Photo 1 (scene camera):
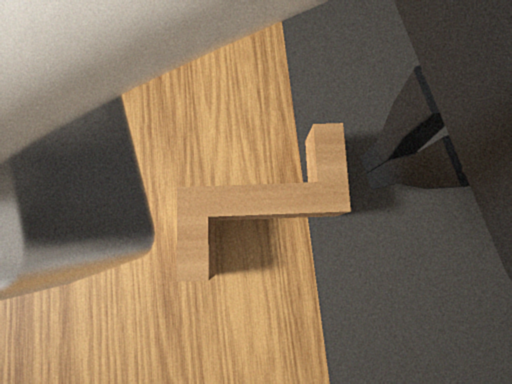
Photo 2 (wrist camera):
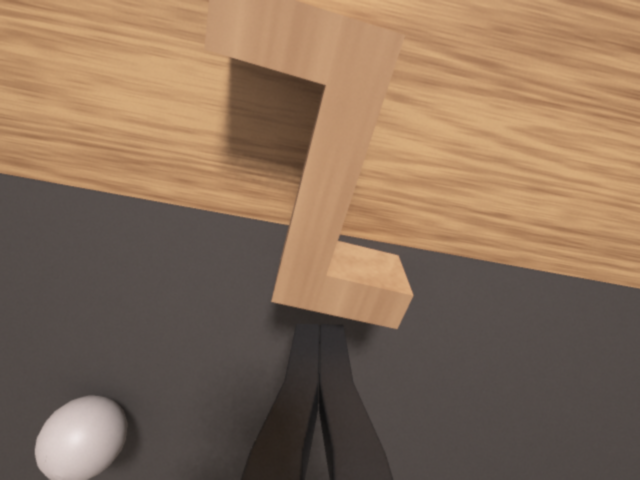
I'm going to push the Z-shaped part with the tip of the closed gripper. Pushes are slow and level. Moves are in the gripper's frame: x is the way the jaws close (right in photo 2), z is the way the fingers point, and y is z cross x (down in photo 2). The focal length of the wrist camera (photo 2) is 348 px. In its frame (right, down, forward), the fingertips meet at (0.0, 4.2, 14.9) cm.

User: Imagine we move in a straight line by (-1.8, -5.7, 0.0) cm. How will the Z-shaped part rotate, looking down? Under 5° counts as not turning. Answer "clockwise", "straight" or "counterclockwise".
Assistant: clockwise

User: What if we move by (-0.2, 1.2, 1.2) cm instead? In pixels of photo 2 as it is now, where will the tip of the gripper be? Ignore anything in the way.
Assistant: (316, 340)
